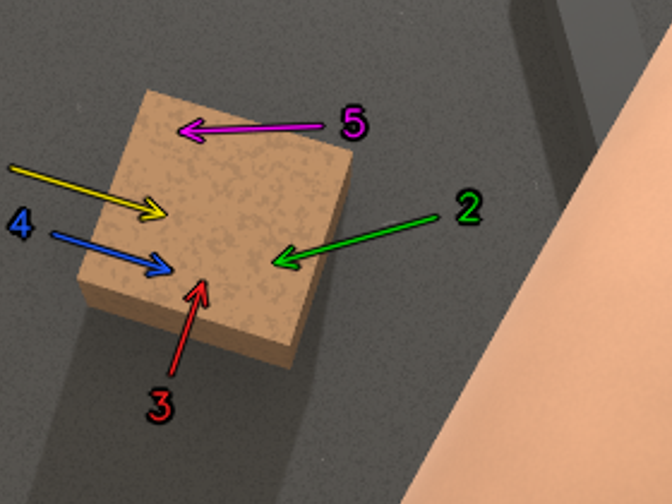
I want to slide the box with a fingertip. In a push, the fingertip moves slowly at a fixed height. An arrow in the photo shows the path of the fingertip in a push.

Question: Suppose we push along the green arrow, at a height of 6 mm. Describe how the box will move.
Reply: It slides, and turns clockwise by about 15° (seen from above).
